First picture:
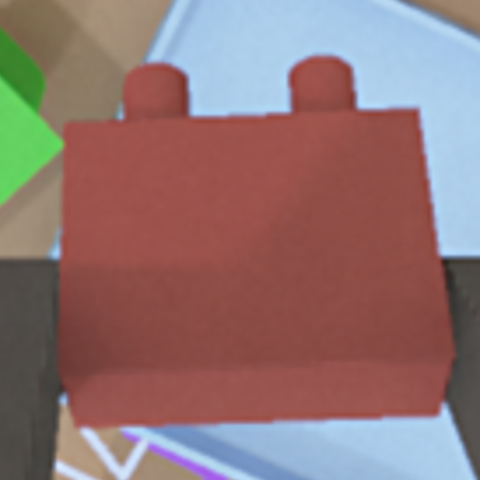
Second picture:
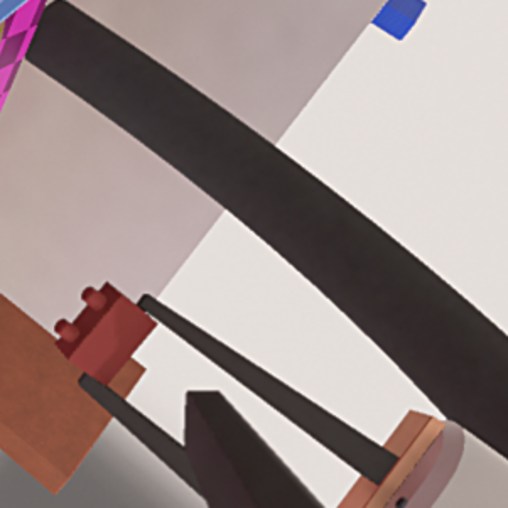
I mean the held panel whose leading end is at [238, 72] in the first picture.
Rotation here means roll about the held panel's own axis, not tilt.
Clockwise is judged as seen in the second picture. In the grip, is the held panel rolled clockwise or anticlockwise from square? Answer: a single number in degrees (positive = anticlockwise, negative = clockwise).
-4
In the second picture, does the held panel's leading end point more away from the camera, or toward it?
Toward
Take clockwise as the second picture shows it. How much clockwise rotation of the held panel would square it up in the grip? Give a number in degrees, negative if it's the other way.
-4
